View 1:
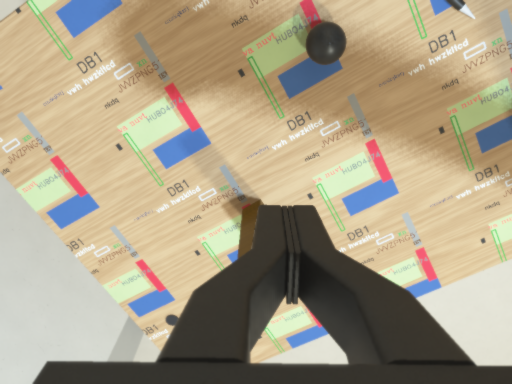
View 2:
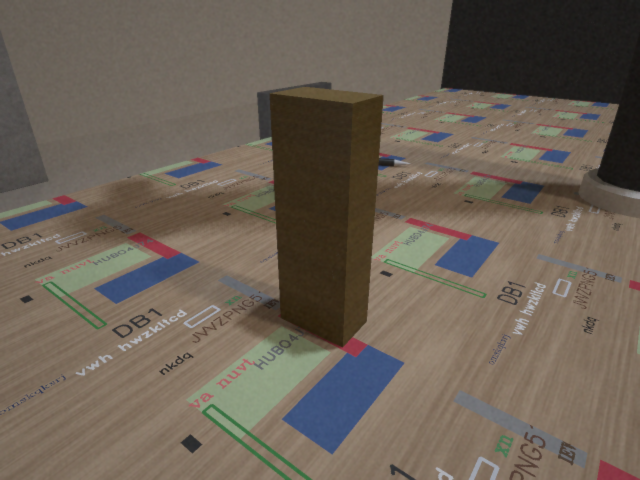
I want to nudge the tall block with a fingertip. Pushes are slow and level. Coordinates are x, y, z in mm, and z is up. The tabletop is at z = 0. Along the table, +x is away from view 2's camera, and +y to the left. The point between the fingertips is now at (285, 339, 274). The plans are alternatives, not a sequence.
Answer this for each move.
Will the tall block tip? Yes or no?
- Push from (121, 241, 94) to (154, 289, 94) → Yes
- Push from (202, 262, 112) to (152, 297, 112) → Yes
